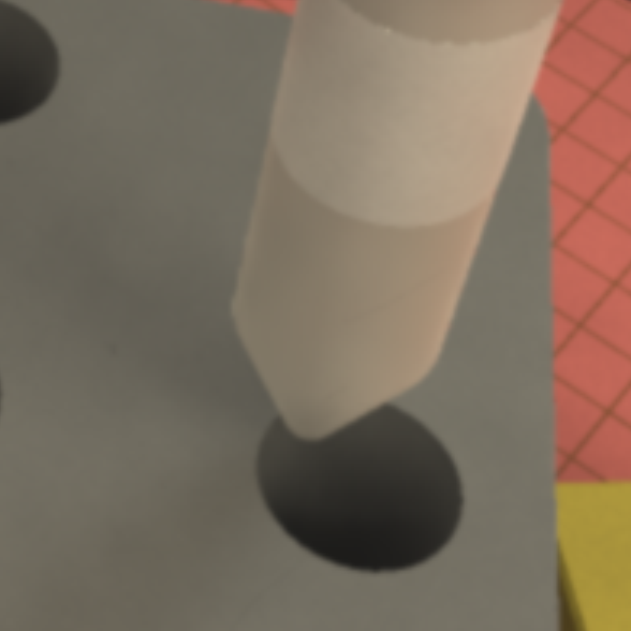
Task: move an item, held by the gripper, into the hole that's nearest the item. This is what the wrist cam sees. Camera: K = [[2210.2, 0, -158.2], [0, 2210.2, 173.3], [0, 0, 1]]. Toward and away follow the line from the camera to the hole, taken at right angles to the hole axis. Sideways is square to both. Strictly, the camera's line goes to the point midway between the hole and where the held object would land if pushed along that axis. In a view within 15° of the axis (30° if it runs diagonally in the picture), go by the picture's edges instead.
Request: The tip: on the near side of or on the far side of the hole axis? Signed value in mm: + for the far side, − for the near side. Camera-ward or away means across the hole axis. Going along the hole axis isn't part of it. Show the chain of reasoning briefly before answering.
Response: Tip at [309, 419], hole at [359, 480]
Gap along the axis ≈ 2.2 mm
Pushed straight in, it lands at [303, 432]
Its miss has a component of 20.5 px to the far side
Scale that way ≈ 9.46 px/mm
Offset = 20.5 / 9.46 = 2.2 mm
Answer: 2.2

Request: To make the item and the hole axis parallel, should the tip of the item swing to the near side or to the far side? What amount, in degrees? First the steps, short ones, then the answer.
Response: If it were straight, the item would be seen about 36° from end-on
It's seen about 35° from end-on
Its back end leans 36 - 35 = 1° to the near side, so its tip points to the far side
Answer: near side, 1°

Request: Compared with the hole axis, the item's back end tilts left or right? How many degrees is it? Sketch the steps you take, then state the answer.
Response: Tip at [309, 419]
50 mm back along its center line: [421, 15]
If it were straight, that would be at [476, 16]
The difference has a component of 49.7 px left
At about 15.03 px/mm, that's 49.7 / 15.03 = 3.3 mm
Its back end leans asin(3.3 / 50) = 4° that way, so its tip points right
Answer: left, 4°

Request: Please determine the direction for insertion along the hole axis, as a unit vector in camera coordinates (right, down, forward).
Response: [-0.07, 0.63, 0.77]

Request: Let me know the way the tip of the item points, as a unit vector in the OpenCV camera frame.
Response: [0.01, 0.64, 0.77]
